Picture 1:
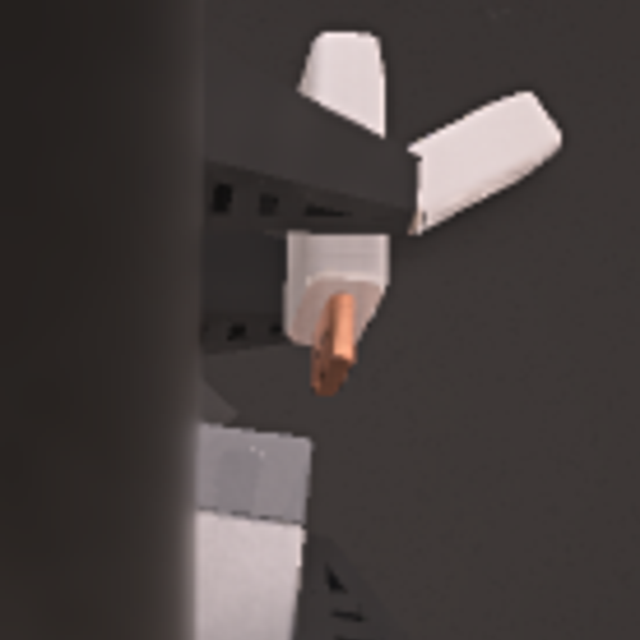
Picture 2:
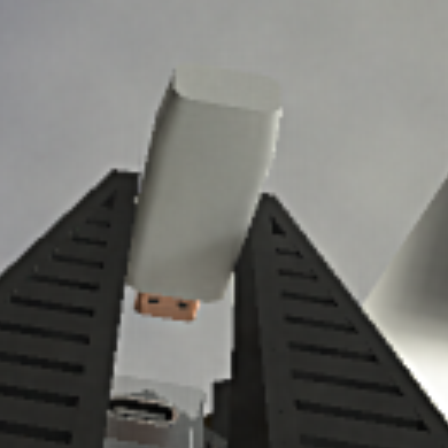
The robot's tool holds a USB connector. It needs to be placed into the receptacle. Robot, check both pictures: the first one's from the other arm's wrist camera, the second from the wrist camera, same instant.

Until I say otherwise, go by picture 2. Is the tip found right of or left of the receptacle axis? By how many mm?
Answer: 0 mm
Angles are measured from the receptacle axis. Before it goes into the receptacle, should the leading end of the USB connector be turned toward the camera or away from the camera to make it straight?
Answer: toward
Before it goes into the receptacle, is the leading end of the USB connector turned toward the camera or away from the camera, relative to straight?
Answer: away
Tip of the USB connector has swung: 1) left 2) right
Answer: 1
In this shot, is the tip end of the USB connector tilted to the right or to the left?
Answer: It's tilted to the left.
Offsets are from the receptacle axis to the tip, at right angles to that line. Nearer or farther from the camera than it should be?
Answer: farther
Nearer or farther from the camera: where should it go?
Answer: nearer
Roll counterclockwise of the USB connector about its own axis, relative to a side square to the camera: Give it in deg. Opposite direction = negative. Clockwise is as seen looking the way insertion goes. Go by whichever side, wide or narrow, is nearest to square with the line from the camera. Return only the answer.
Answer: 9
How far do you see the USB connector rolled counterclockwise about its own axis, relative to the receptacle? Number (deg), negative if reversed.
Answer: 2
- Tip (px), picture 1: (332, 377)
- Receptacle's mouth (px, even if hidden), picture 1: (237, 472)
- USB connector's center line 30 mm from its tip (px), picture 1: (336, 121)
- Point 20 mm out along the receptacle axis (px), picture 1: (259, 293)
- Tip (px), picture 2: (164, 312)
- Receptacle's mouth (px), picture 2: (140, 410)
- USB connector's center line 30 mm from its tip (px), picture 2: (214, 133)
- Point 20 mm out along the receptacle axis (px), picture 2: (163, 302)
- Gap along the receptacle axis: 11 mm
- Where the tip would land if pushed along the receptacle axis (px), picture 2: (151, 367)
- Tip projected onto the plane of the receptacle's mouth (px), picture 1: (323, 479)
